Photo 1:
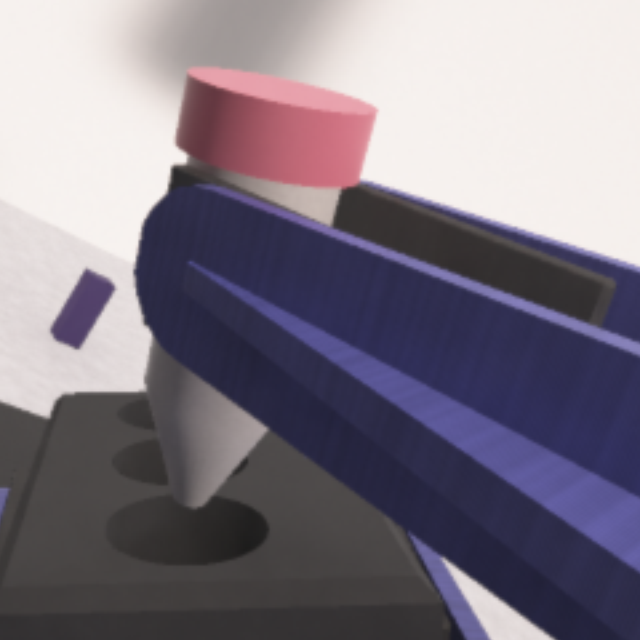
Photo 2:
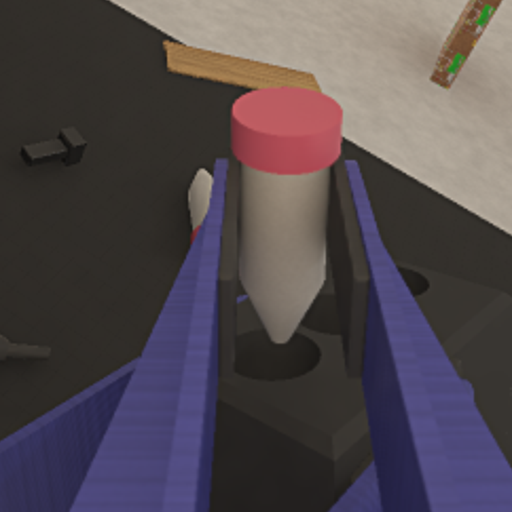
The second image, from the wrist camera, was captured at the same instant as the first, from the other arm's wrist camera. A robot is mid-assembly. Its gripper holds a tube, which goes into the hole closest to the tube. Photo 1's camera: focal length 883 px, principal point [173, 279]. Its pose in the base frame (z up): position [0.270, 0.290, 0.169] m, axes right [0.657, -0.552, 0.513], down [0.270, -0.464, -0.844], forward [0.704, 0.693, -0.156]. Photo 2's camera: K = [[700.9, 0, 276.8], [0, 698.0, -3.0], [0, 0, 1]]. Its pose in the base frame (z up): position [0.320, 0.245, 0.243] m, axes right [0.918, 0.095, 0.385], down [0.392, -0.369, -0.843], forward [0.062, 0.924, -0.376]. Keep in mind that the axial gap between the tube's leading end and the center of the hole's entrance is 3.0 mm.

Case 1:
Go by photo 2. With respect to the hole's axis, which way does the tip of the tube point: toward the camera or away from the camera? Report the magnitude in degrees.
Away, 16°
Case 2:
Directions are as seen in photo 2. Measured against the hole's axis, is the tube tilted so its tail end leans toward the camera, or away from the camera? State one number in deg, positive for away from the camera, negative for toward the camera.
-16
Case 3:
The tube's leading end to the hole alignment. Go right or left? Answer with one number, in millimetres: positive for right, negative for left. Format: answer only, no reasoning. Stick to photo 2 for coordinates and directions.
-1.7
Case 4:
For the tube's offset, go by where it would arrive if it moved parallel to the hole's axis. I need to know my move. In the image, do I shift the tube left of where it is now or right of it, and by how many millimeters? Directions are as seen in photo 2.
Left of it, 1.7 mm
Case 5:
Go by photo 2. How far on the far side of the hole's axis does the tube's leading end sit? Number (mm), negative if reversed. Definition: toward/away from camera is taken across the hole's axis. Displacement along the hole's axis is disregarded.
1.3
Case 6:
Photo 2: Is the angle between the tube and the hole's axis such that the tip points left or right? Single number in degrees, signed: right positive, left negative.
-1
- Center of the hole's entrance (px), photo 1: [186, 526]
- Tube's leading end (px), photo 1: [189, 497]
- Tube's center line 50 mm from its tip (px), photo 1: [278, 108]
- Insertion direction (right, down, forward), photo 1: [0.01, 0.99, 0.16]
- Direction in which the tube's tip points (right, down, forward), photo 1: [-0.18, 0.92, 0.34]
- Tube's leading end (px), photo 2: [280, 335]
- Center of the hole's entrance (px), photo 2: [271, 352]
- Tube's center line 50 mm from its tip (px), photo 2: [287, 119]
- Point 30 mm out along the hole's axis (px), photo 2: [272, 209]
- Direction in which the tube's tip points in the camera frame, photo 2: [-0.03, 0.96, 0.29]
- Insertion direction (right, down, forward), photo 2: [-0.01, 1.00, 0.02]
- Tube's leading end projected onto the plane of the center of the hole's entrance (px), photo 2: [279, 349]
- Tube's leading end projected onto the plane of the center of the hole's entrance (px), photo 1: [189, 519]
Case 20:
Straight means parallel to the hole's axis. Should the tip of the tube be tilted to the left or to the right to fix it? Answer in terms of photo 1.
The tip should be tilted to the right.
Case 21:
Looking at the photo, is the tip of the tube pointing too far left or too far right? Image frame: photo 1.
It's pointing too far left.
